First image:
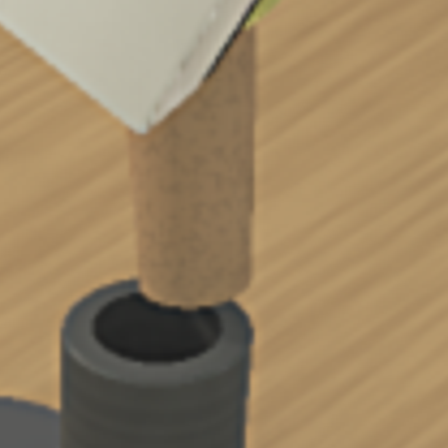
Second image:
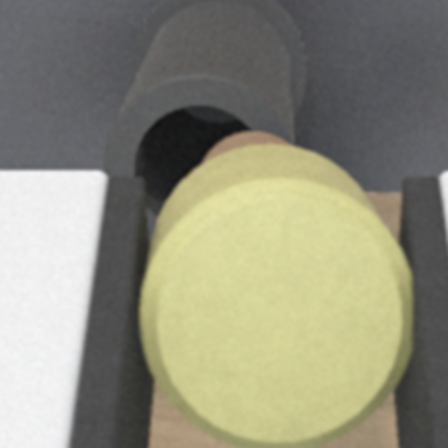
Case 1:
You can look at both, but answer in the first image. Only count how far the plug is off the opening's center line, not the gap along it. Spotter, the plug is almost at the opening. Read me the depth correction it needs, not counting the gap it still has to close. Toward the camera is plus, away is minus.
+4 mm
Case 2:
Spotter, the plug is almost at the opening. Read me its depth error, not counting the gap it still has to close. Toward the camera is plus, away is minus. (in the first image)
-4 mm
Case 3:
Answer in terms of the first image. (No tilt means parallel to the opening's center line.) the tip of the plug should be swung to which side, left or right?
left
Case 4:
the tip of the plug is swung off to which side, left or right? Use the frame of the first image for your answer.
right
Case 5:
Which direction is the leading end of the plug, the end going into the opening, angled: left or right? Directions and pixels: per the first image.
right
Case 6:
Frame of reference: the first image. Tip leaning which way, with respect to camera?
Toward the camera.
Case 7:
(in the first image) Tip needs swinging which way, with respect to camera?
Away from the camera.
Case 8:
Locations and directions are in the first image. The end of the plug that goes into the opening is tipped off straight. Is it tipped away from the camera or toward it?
toward
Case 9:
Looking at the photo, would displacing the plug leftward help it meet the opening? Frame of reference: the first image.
Yes
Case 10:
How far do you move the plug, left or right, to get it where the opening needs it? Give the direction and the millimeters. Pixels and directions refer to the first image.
3 mm left
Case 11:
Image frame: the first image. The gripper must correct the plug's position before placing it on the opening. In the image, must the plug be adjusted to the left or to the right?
To the left
